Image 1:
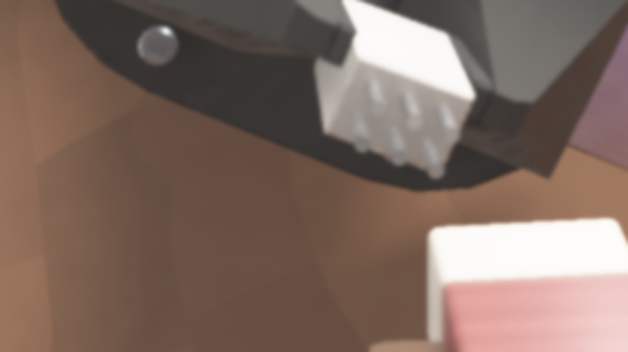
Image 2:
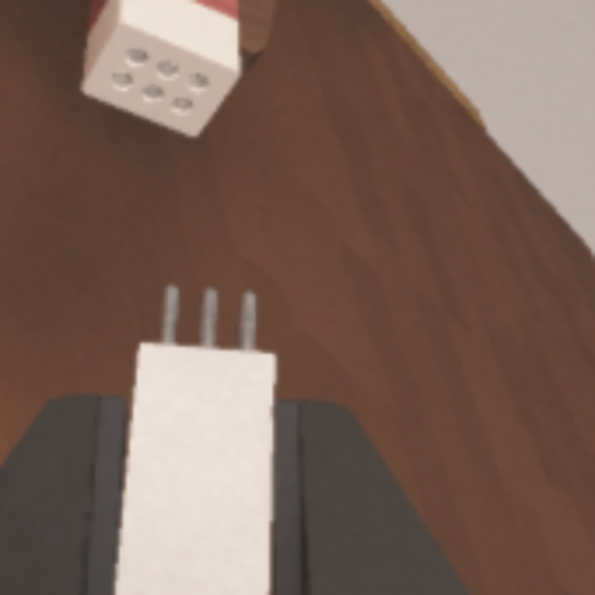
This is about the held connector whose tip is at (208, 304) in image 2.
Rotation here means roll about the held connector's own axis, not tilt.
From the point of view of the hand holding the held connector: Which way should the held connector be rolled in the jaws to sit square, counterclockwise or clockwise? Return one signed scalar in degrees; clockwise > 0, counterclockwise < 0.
-2.9
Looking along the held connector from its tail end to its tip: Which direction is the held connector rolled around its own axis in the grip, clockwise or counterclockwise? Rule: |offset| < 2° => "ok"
Clockwise
